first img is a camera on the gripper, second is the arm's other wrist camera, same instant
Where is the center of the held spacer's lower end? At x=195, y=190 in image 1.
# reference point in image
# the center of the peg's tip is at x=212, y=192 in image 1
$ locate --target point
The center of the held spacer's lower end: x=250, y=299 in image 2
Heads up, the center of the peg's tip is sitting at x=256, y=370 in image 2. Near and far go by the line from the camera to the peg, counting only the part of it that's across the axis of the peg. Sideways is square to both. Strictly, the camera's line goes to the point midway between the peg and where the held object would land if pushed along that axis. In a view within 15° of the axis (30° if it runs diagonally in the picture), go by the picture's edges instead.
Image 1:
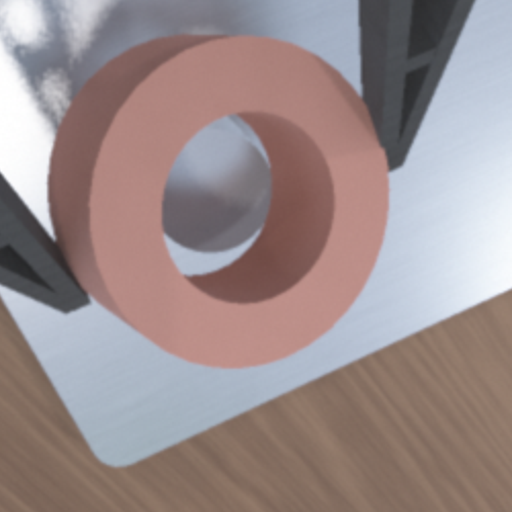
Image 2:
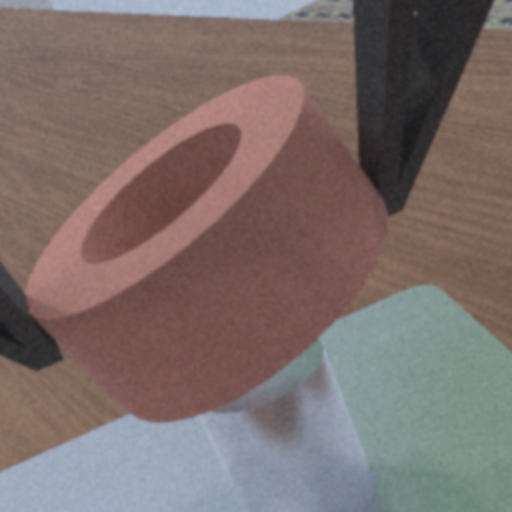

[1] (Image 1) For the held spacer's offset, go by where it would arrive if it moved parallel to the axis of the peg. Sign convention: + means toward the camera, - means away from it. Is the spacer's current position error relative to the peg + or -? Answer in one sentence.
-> The error is +.

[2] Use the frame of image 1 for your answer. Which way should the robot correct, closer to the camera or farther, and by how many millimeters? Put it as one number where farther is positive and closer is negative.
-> +5.6 mm

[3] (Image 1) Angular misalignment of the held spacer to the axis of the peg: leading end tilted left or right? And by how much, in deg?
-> left, 16°

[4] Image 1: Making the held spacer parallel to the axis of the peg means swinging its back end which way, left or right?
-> left
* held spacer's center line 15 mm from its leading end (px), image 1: x=238, y=205
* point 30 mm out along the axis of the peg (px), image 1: x=246, y=248
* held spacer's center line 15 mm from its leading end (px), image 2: x=180, y=217
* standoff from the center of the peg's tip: 13.1 mm
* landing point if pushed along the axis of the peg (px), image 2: x=282, y=377
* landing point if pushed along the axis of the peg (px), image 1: x=183, y=169

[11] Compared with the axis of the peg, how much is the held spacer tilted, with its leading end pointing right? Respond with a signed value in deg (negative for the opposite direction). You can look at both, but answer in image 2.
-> 16

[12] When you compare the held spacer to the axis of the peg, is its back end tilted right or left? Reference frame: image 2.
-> left
